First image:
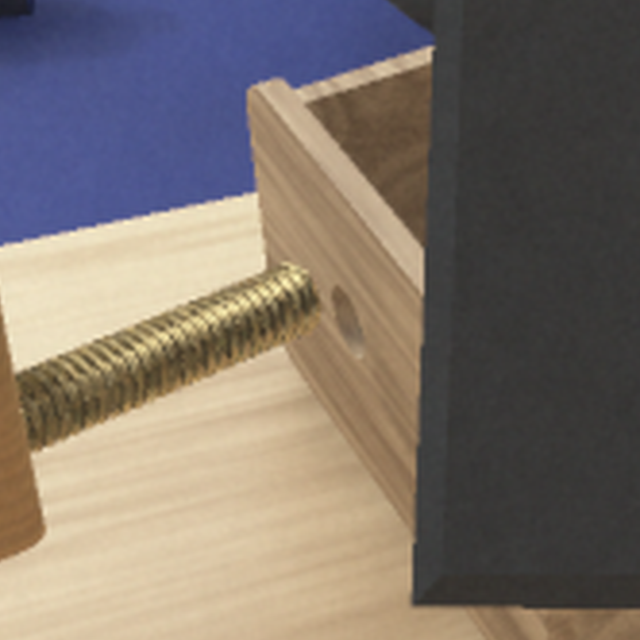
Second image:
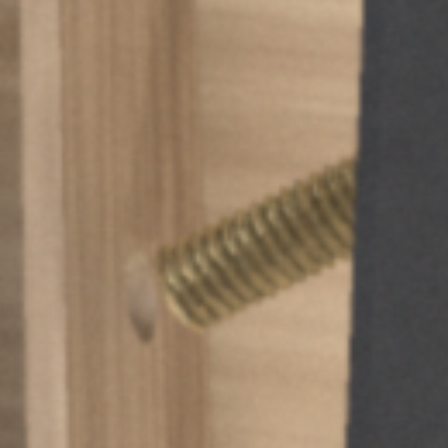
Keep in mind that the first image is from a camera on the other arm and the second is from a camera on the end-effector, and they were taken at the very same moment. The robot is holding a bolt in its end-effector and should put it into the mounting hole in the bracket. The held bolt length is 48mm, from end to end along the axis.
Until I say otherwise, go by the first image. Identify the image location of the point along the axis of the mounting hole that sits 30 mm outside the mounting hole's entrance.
[72, 426]

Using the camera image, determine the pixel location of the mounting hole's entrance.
[348, 321]

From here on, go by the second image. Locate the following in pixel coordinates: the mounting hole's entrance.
[141, 296]

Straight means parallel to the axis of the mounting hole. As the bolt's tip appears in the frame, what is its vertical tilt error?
Tip tilted down

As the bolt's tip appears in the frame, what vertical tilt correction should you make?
Tip tilted up

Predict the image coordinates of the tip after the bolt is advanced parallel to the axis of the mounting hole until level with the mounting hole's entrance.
[123, 297]

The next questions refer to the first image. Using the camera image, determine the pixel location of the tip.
[298, 297]

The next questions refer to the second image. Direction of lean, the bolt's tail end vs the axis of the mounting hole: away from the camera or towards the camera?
Towards

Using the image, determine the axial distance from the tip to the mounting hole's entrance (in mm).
4.8

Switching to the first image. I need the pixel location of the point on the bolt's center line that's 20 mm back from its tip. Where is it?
[141, 363]

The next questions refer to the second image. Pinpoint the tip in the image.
[179, 291]

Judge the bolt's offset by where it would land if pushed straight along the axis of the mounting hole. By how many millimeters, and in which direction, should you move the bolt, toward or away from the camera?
4.8 mm away from the camera

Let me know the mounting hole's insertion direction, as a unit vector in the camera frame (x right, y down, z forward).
[-1.00, 0.09, 0.03]

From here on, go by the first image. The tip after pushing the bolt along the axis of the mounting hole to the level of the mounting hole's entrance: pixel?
[340, 282]

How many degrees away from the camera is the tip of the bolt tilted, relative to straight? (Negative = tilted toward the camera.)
21°

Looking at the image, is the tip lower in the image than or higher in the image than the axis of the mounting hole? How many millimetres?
4.3 mm higher
